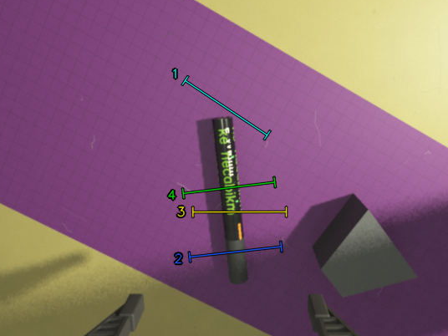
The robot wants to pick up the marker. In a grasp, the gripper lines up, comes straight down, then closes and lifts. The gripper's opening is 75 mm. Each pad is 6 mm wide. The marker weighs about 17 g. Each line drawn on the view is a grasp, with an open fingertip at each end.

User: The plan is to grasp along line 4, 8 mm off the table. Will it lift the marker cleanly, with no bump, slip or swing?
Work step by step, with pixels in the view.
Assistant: Open fingertips: (183, 193) and (274, 182)
Way in: clear.
The fingers overlap it by 8 mm from their tips.
Width at the pads: 15 mm
Once gripped, the pads press on it about 5° from head-on.
Weight: about 17 g
Center of mass: (230, 203), 13 mm horizontally from the middle of where it's gripped
The pads can hold that.
Answer: Yes.
